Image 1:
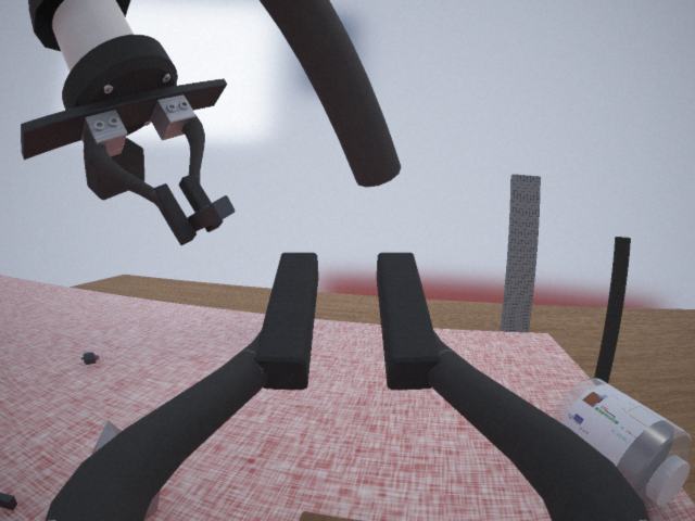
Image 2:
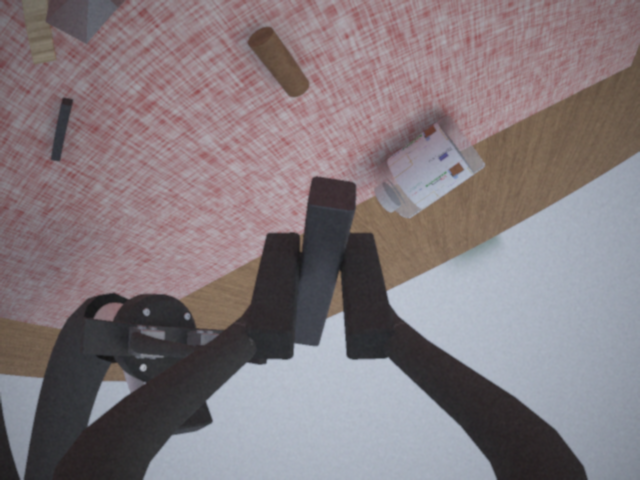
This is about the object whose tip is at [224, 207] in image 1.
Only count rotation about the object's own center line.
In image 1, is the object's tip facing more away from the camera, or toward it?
toward
